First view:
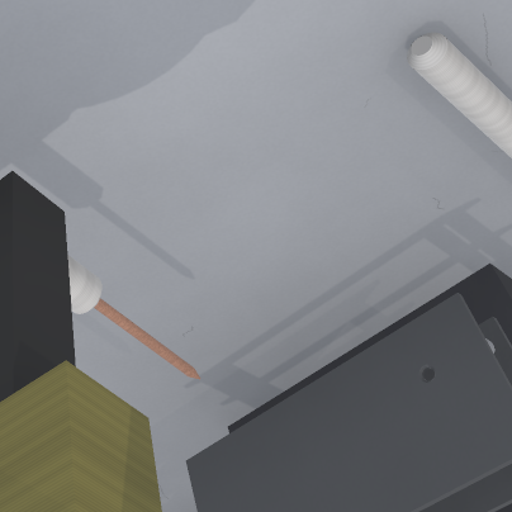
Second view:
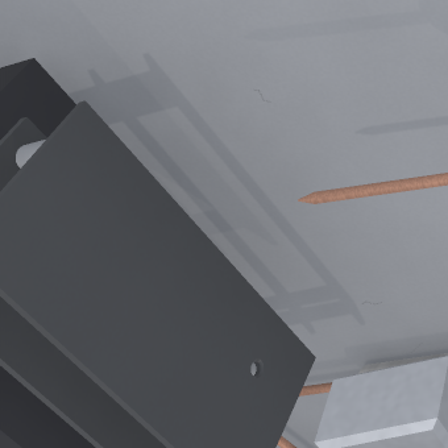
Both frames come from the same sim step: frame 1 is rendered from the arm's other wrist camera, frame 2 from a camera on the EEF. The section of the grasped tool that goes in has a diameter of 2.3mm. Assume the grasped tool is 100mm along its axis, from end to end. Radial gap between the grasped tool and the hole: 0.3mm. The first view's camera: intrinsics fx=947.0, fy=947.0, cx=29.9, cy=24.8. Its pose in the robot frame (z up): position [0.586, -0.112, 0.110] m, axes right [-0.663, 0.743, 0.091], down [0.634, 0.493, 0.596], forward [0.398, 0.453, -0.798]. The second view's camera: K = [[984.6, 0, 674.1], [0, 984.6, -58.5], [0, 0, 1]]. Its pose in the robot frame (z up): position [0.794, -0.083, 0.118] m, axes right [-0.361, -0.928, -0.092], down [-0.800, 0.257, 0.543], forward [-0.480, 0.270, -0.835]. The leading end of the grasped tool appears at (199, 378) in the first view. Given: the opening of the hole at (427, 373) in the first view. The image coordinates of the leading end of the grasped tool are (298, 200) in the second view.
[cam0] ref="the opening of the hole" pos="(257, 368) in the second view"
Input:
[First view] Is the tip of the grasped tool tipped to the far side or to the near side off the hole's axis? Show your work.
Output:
If it were straight, the grasped tool would be seen about 45° from end-on
It's seen about 42° from end-on
Its tail end leans 45 - 42 = 3° to the near side, so its tip points to the far side
So: far side

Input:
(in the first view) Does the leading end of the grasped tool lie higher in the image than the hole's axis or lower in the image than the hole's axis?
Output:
lower

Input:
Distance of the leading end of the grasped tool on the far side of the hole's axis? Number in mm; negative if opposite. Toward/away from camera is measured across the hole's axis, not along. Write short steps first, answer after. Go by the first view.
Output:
The first view: tip at (199, 378), hole at (427, 373)
The second view: tip at (298, 200), hole at (257, 368)
Let g be the gap along the axis, d the offset away from the first view's camera, and s the offset downward in the first view
s ≈ 23.5 mm
In the first view it looks 38.0 mm out along the axis: 0.56 g + 0.82 d - 0.08 s = 38.0
In the second view it looks 7.6 mm out along the axis: 0.75 g + 0.02 d - 0.66 s = 7.6
Solving: g = 30.1 mm, d = 28.1 mm
So: 28.1
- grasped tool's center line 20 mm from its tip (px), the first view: (144, 338)
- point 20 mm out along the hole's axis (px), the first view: (372, 340)
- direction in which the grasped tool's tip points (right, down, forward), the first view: [0.65, 0.59, 0.47]
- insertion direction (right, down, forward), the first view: [0.74, 0.49, 0.45]
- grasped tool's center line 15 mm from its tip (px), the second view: (371, 189)
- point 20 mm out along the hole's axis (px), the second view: (337, 354)
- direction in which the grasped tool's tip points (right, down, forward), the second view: [-0.97, 0.17, 0.17]
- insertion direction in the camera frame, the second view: [-0.93, 0.26, 0.27]
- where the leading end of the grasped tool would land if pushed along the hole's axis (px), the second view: (171, 228)
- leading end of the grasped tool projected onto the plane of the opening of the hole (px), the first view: (286, 421)
